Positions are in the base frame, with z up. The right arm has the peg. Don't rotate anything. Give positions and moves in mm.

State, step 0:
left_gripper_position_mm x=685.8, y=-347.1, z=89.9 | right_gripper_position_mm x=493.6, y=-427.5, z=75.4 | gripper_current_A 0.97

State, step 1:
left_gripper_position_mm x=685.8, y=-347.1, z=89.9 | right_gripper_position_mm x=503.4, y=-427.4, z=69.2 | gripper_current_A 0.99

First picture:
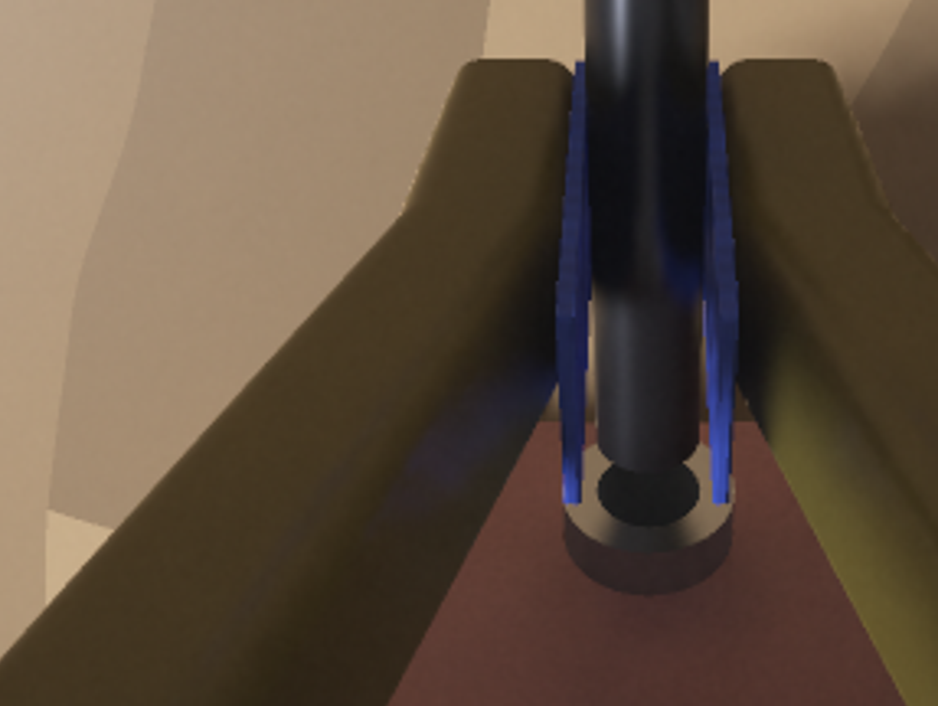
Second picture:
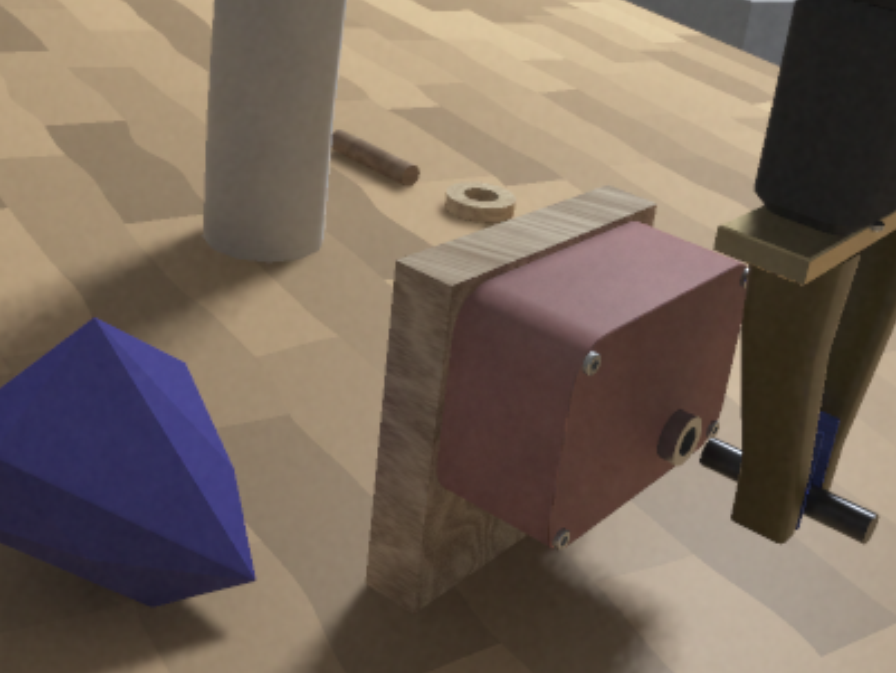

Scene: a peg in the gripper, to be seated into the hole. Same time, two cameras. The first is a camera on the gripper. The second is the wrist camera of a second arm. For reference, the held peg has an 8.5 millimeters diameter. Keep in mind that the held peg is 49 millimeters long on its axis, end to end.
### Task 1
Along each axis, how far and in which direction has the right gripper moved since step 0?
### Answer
x=9.8, y=0.1, z=-6.2
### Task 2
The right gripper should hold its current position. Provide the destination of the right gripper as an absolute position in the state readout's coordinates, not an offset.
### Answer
x=503.4, y=-427.4, z=69.2
